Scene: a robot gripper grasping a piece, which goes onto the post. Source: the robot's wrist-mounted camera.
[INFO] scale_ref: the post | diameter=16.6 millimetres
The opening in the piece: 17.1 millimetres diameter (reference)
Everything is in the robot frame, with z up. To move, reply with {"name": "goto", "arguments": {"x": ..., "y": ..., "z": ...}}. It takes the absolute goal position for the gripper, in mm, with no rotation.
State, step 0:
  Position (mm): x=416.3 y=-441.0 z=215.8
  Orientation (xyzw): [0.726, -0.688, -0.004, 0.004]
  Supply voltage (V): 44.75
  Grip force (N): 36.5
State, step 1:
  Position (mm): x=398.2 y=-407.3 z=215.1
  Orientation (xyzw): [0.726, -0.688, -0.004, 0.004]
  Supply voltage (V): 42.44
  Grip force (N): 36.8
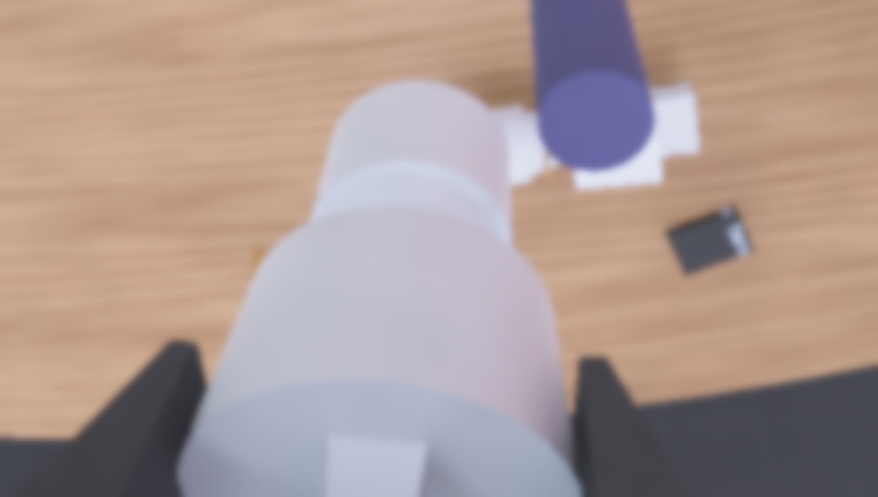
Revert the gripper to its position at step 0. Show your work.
Now at x=398.2 y=-407.3 z=215.1
Move by x=18.1 y=-33.7 z=0.7
x: 398.2 + 18.1 = 416.3
y: -407.3 - 33.7 = -441.0
z: 215.1 + 0.7 = 215.8
So: {"name": "goto", "arguments": {"x": 416.3, "y": -441.0, "z": 215.8}}
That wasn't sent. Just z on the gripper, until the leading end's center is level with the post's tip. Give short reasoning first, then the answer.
Now at x=398.2 y=-407.3 z=215.1
Move by x=0.0 y=0.0 z=-10.0
x: 398.2 + 0.0 = 398.2
y: -407.3 + 0.0 = -407.3
z: 215.1 - 10.0 = 205.1
So: {"name": "goto", "arguments": {"x": 398.2, "y": -407.3, "z": 205.1}}
